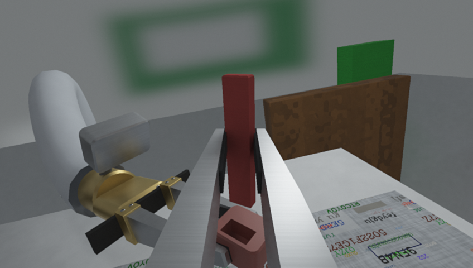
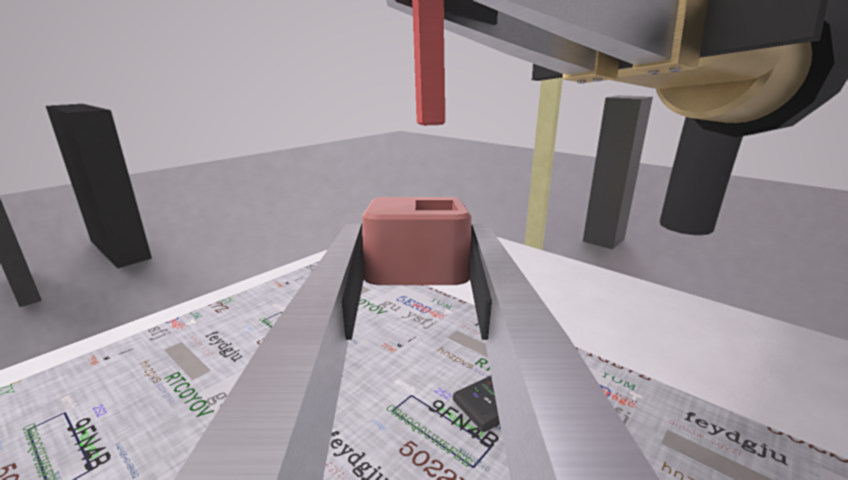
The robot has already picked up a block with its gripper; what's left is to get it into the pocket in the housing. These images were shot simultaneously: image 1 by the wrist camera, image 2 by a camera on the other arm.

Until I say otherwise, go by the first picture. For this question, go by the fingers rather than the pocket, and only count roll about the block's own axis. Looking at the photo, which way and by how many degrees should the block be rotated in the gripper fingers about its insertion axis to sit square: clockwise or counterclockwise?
counterclockwise, 28°
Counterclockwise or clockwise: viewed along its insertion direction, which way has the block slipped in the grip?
It has slipped clockwise in the grip.
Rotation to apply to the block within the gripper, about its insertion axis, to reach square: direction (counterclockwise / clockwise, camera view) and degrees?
counterclockwise, 28°
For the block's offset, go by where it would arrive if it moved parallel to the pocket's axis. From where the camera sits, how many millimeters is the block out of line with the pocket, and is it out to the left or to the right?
3 mm, to the right
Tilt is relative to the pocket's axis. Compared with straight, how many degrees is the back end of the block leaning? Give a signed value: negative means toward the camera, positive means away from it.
+3°
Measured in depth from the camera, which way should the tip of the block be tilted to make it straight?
Away from the camera
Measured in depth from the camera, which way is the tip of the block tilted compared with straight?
Toward the camera
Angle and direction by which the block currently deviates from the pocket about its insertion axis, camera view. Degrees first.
6° counterclockwise
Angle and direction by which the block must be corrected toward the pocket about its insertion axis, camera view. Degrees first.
6° clockwise
